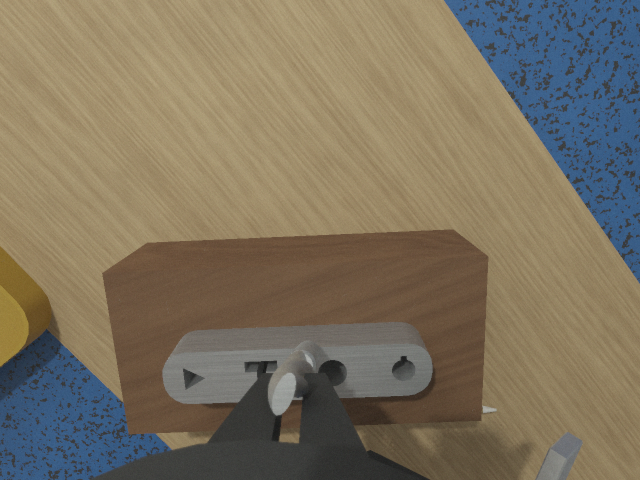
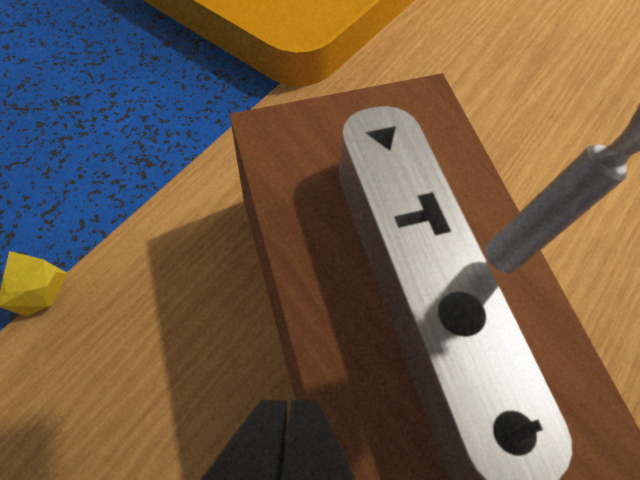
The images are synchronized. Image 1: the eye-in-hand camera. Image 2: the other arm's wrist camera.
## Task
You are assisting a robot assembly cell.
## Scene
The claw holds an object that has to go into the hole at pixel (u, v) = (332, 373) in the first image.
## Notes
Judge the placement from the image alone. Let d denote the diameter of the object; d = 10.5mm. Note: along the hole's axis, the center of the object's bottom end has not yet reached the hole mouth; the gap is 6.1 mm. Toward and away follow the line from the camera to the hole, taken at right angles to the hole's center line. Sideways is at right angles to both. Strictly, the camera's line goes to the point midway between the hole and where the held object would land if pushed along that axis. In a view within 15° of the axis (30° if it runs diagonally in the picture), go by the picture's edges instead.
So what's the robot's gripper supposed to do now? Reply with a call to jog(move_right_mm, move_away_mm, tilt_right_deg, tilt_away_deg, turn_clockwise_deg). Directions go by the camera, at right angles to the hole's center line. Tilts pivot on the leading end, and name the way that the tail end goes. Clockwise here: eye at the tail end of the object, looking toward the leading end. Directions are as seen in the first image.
jog(10.7, 13.2, 2, 21, 0)

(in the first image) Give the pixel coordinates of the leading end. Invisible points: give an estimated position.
[308, 352]

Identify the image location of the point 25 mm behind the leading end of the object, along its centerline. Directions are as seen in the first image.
[303, 360]

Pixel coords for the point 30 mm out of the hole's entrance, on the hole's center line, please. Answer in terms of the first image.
[334, 413]

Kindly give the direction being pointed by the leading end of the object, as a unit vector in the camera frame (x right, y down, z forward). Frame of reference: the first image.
[0.04, 0.13, 0.99]

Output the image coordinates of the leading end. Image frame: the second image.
[499, 258]

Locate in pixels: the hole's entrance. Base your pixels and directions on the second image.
[462, 313]

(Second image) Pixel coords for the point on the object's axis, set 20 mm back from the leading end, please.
[549, 214]

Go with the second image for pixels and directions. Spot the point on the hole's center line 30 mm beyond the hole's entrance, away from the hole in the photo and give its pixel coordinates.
[495, 260]

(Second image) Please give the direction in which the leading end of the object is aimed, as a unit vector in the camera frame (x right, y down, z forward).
[-0.37, 0.57, 0.73]

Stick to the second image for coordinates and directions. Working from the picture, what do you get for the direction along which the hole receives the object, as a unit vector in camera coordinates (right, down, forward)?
[-0.03, 0.50, 0.86]

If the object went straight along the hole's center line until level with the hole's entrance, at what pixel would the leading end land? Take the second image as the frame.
[492, 269]

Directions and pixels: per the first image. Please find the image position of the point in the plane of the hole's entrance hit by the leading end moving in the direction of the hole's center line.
[308, 346]

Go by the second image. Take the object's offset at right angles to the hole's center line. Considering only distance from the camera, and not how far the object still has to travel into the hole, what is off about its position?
It is too far from the camera

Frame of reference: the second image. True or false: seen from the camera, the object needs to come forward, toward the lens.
True
